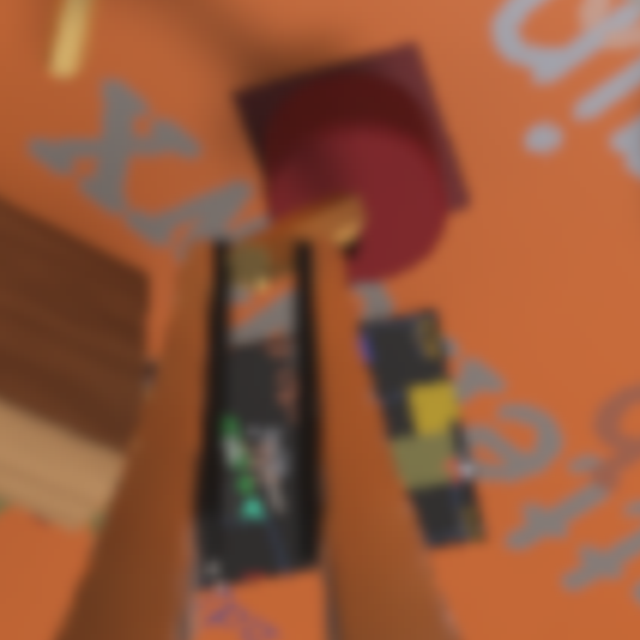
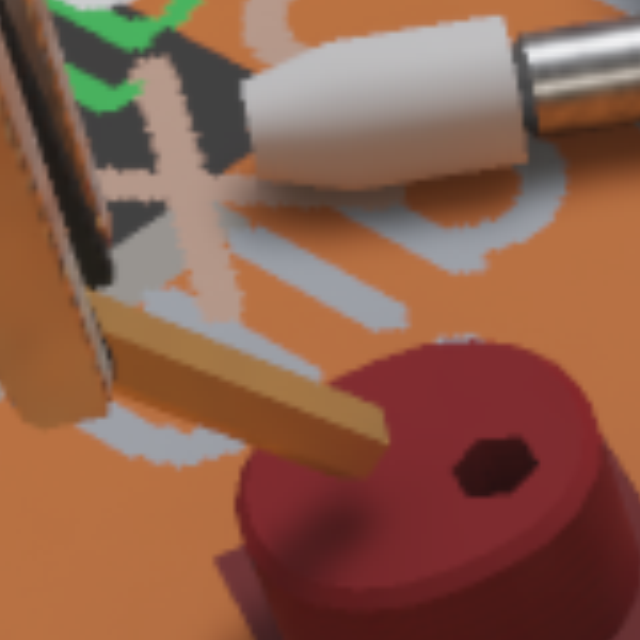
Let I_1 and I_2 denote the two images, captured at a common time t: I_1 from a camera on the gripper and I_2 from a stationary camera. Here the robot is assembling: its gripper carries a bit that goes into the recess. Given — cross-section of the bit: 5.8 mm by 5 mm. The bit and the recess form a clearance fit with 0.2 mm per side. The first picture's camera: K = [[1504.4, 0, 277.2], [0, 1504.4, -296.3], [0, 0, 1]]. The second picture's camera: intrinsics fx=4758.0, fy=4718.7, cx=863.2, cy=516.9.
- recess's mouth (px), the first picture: (340, 245)
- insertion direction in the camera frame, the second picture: [0.18, 0.68, 0.71]
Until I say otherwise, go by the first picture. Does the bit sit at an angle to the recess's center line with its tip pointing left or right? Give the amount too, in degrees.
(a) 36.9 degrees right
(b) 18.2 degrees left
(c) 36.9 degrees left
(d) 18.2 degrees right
d
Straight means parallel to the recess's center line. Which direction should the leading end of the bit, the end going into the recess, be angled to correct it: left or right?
left
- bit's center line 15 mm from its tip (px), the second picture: (215, 386)
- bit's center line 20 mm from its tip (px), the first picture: (294, 240)
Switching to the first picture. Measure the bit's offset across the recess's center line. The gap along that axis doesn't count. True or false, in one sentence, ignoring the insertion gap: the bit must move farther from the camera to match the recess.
True, it must move farther from the camera.
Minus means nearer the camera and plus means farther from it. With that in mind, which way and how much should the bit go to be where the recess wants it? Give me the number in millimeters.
+8 mm
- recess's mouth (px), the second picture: (494, 466)
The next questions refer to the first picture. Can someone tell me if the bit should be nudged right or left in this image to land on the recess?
It should be nudged left.
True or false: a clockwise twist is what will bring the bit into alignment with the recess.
False
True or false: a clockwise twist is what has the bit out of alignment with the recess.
True
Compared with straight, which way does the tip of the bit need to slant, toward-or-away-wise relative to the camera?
Toward the camera
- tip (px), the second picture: (360, 443)
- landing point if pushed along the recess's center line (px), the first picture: (344, 193)
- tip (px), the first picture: (346, 213)
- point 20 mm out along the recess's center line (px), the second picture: (420, 255)
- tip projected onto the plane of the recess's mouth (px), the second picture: (376, 487)
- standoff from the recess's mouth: 4 mm
